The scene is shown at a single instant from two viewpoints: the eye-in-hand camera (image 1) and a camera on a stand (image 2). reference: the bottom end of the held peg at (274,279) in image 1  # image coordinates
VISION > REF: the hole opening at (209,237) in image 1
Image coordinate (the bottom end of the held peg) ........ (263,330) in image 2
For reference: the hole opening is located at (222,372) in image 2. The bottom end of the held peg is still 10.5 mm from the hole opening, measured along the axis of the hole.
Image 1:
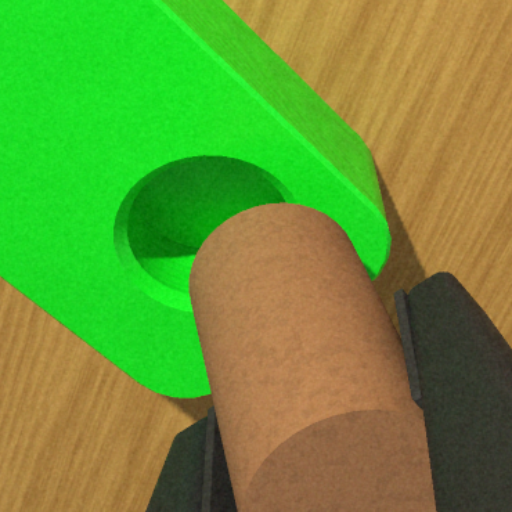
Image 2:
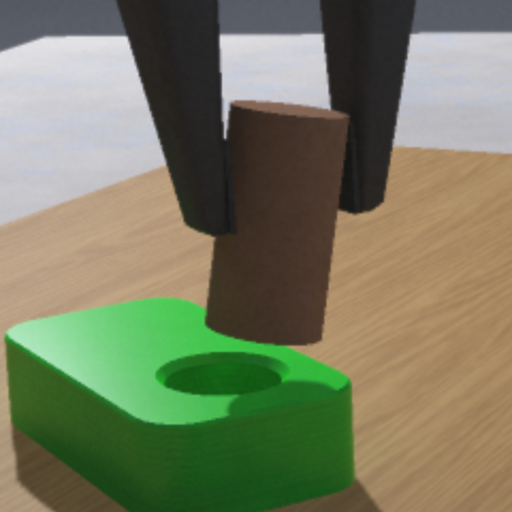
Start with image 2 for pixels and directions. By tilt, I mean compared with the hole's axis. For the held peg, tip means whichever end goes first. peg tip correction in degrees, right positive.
9

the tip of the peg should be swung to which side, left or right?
right
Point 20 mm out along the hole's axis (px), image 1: (208,318)
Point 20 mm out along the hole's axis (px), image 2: (218,286)
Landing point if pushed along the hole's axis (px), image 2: (265,375)

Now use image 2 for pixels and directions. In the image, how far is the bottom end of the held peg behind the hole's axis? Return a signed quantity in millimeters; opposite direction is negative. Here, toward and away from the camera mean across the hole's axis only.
-2.7

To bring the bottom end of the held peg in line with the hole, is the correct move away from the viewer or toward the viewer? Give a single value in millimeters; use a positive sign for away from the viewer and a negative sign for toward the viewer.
2.7

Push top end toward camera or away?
toward

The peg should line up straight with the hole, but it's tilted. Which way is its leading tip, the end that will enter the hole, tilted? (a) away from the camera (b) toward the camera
b
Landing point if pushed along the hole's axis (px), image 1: (271,239)
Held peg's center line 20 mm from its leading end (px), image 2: (273,241)
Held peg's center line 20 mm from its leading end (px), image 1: (301,355)
